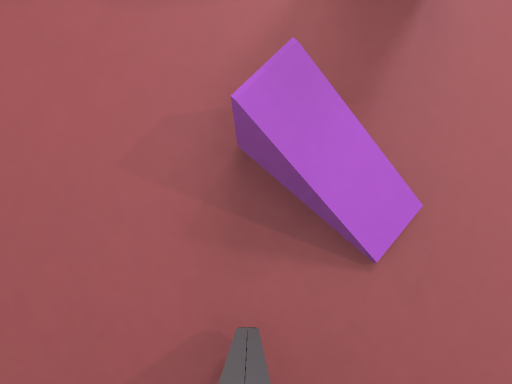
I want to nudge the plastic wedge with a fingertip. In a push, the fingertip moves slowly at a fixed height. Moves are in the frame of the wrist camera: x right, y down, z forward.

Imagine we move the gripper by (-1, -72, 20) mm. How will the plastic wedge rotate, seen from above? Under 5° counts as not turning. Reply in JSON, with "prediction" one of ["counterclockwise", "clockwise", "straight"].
{"prediction": "clockwise"}

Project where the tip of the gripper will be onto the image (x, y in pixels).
(247, 129)

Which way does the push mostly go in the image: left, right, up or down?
up

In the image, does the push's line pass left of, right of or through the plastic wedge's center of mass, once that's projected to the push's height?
Left of it
